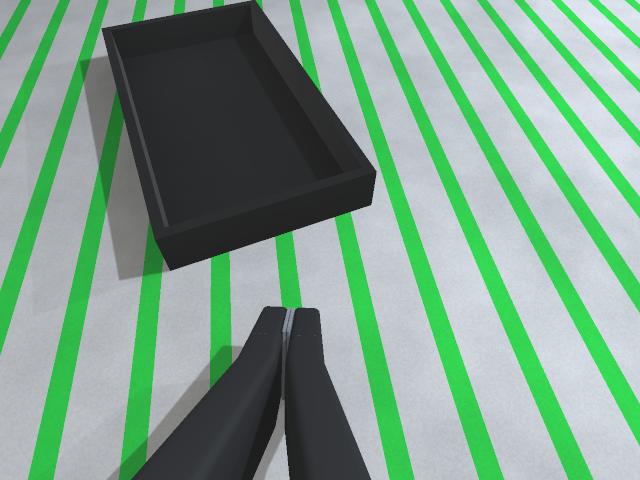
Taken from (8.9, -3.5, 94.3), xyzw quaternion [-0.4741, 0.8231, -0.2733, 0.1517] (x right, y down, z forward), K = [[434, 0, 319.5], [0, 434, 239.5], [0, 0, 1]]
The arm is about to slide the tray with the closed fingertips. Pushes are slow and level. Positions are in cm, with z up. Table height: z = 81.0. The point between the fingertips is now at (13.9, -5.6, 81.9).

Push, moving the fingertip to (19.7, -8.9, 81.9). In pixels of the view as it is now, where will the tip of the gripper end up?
(295, 179)

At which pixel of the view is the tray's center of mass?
(222, 113)

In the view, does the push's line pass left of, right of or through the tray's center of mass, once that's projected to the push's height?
Right of it

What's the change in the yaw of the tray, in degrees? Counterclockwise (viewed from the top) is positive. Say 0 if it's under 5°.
7
